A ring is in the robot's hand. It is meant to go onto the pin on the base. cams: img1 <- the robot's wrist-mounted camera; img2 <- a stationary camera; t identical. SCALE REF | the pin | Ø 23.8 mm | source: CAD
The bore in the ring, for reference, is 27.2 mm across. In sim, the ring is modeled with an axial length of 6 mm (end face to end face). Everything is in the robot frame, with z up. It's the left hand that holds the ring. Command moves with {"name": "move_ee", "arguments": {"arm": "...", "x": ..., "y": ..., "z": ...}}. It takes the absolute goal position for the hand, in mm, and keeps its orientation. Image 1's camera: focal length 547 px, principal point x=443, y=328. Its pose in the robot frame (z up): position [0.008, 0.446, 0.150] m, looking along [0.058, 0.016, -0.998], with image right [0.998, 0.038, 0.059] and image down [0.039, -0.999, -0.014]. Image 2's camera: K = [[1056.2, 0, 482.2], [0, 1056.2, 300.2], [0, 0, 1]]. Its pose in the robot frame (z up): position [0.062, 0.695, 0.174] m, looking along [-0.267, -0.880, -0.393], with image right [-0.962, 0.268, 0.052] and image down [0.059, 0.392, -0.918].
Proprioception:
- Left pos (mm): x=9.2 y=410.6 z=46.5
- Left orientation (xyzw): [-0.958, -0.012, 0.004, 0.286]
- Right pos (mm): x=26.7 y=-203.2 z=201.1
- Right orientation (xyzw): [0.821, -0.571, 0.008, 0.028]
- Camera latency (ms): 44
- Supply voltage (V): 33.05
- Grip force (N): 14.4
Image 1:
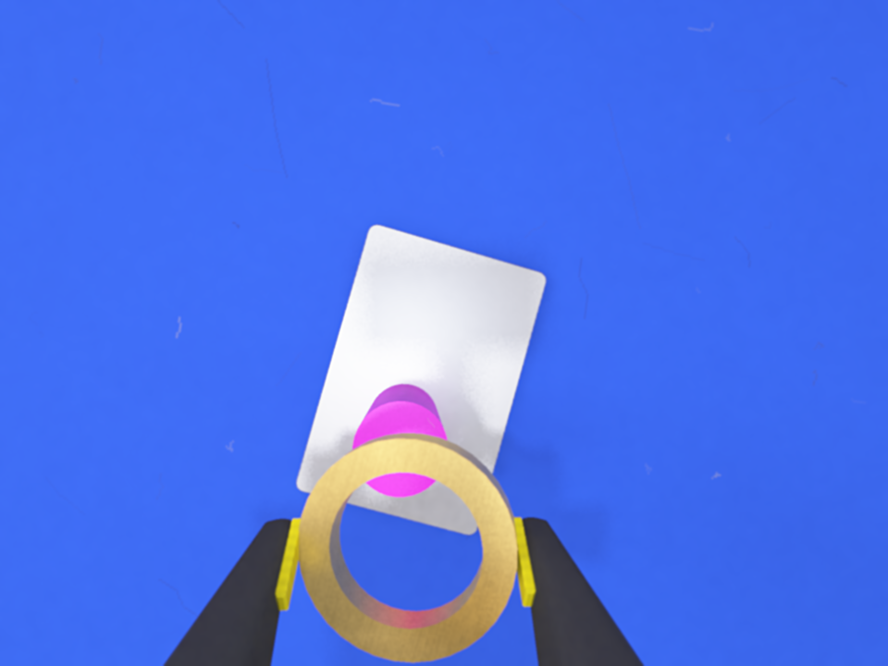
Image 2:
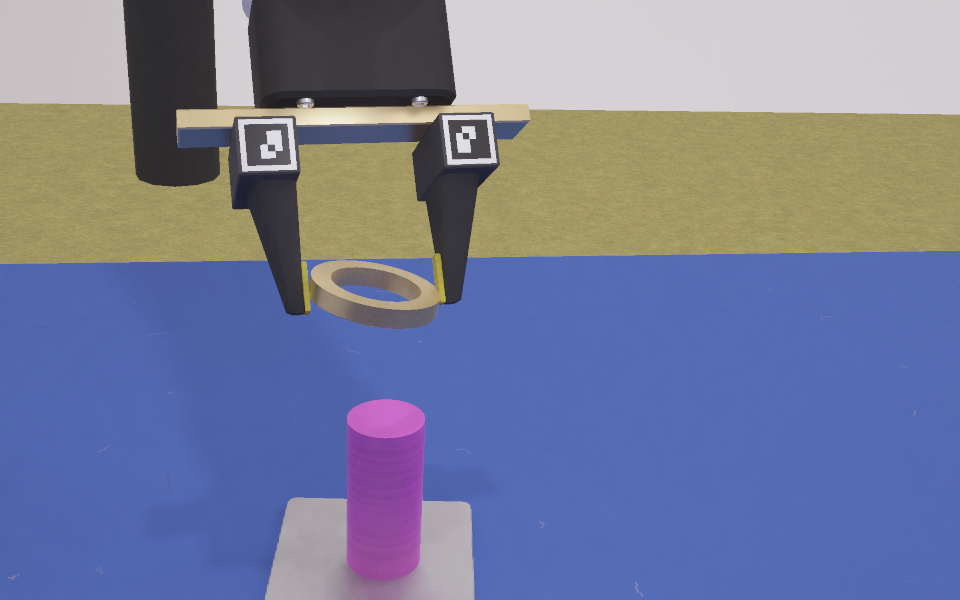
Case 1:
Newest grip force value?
14.4 N
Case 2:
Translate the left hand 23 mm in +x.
{"name": "move_ee", "arguments": {"arm": "left", "x": 32.2, "y": 410.6, "z": 46.5}}
